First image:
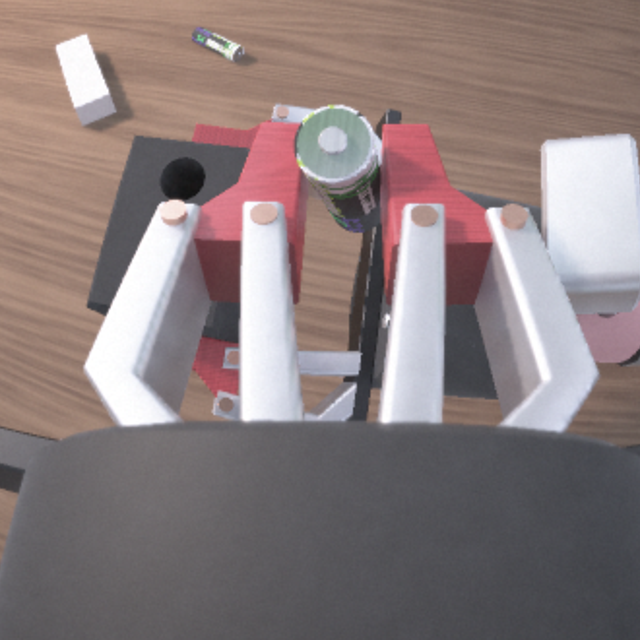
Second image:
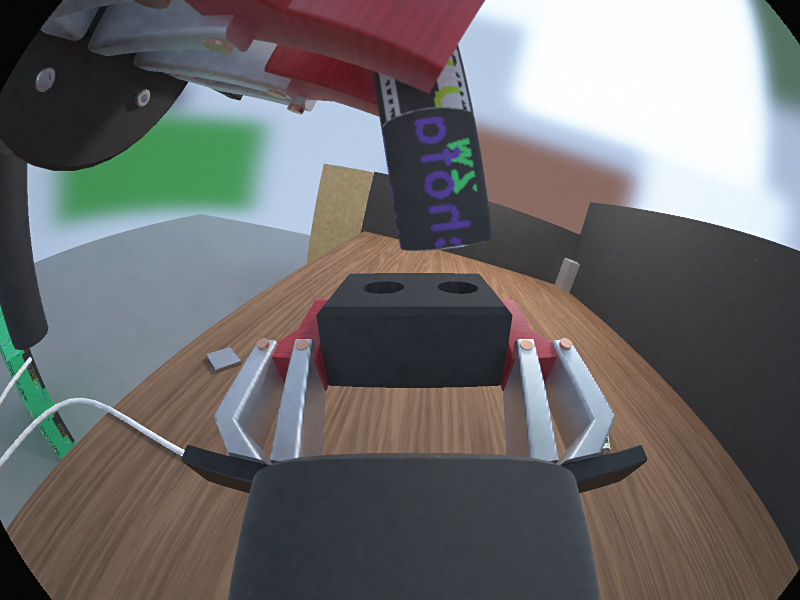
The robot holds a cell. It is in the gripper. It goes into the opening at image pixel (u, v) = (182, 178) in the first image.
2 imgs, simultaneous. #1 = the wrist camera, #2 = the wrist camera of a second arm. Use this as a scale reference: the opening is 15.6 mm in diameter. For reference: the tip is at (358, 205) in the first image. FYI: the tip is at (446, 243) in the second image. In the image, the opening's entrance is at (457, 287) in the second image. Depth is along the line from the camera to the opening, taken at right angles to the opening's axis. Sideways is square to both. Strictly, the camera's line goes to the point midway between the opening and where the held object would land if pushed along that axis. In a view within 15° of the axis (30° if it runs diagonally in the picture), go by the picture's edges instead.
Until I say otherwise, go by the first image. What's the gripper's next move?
Swing the cell's rear end 8° right and 5° farther from the camera, pivoting on its tip. Move the cell 43 mm left and 42 mm farther from the camera. Then push it straight in.
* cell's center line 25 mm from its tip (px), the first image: (348, 180)
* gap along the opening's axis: 25 mm
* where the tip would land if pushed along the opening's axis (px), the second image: (440, 381)
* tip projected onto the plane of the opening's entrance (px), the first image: (359, 235)
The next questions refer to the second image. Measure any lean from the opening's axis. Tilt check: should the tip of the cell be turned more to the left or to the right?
left
